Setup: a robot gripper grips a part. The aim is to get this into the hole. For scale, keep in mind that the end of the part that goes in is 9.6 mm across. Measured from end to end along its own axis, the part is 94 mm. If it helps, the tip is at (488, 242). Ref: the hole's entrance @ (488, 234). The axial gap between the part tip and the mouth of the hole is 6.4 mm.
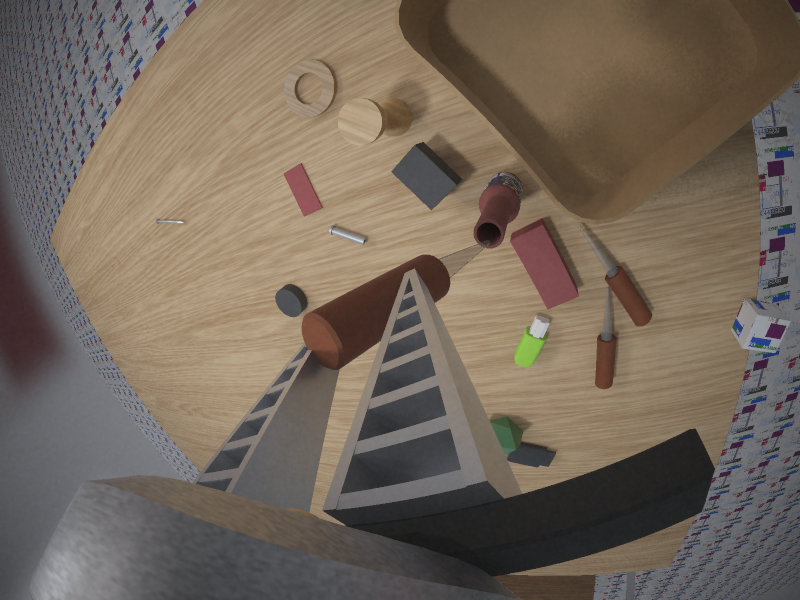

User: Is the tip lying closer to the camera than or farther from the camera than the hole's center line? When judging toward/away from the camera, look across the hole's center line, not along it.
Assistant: Farther
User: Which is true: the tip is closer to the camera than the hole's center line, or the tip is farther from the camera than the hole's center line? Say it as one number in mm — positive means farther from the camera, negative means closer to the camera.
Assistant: 1.1
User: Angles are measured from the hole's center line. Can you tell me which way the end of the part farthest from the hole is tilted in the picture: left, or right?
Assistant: Left
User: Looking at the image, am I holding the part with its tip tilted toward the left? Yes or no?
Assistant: No
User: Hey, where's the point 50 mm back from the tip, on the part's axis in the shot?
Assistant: (422, 281)
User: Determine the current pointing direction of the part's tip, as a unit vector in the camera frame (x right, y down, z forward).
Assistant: [0.62, -0.38, 0.69]
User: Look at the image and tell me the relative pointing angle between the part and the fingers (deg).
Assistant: 32.8°
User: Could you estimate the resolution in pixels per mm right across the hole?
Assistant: 2.2
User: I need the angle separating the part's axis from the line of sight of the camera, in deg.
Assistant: 30.5°
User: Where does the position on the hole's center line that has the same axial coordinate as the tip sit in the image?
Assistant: (486, 239)
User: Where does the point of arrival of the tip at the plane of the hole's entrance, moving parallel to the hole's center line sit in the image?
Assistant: (490, 237)
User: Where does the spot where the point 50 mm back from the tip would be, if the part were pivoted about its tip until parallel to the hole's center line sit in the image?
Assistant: (468, 297)
